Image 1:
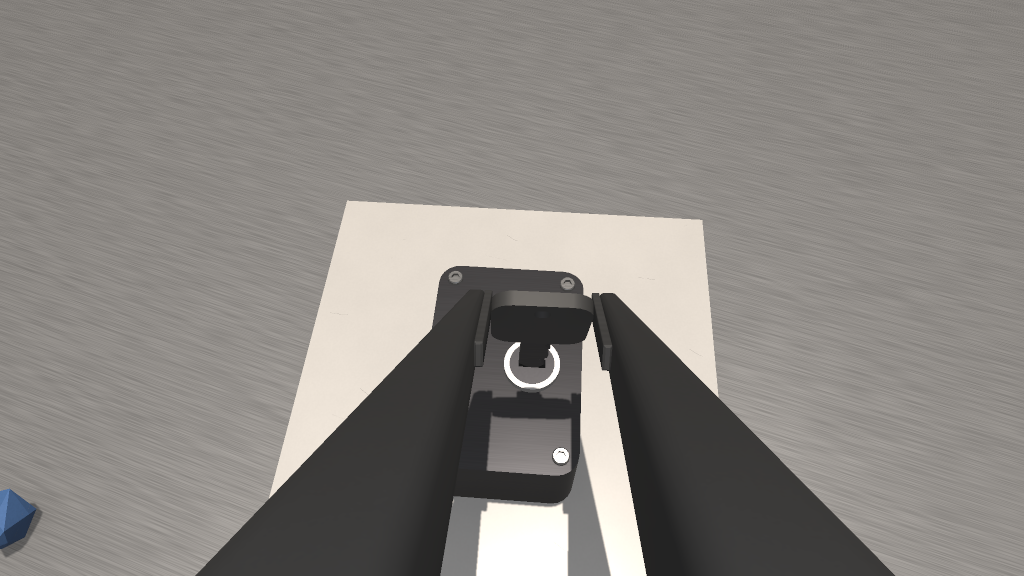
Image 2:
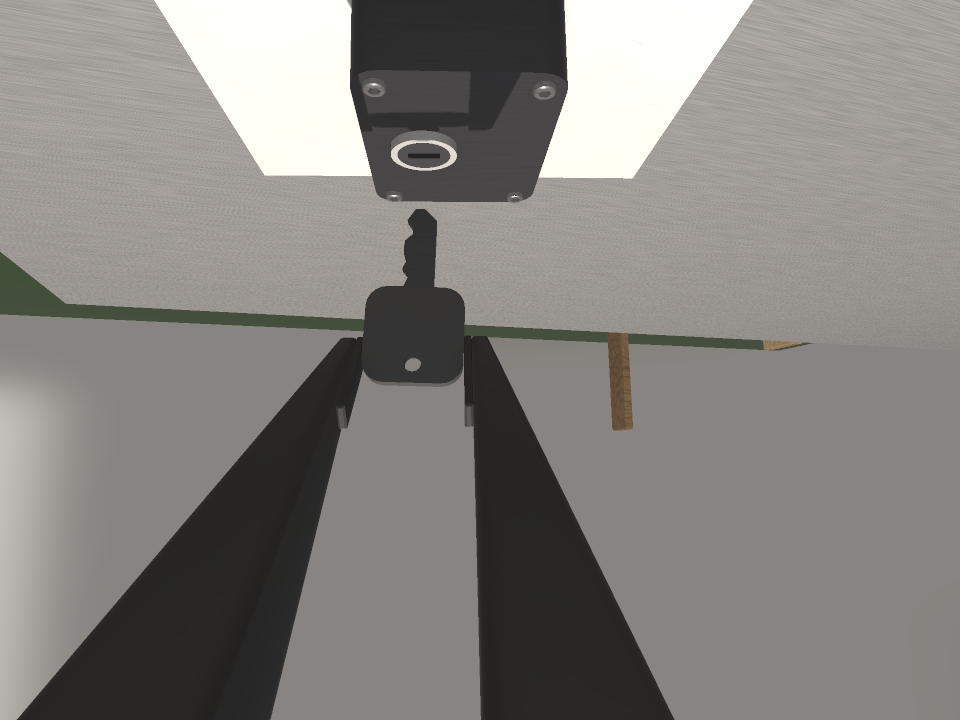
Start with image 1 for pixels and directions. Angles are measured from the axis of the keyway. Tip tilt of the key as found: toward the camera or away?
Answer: As found, the tip is tilted 6.5° away from the camera.
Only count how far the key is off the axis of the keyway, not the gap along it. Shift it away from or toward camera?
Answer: Away
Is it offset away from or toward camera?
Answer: Toward
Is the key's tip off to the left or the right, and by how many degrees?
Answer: The left, 2.5°
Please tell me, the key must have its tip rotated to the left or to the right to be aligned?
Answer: To the right.
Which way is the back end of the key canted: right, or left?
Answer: It's canted right.
